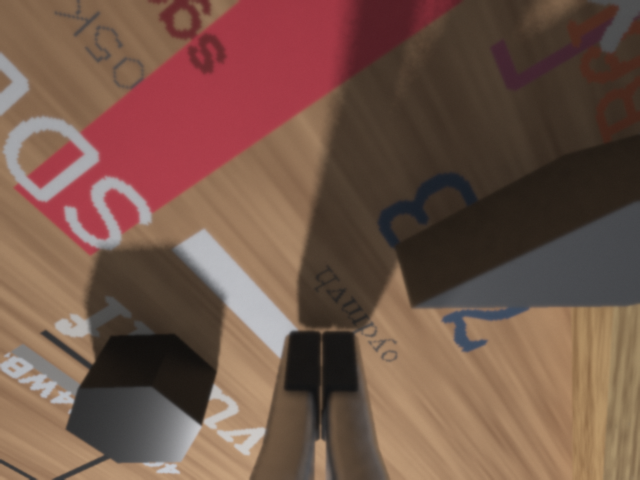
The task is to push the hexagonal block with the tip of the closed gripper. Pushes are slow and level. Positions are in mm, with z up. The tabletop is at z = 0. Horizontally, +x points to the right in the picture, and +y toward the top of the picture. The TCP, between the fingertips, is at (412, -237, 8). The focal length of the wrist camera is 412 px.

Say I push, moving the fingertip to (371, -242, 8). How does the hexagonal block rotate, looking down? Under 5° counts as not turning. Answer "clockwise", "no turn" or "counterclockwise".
counterclockwise

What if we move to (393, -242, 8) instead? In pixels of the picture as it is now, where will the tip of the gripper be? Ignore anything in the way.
(250, 372)
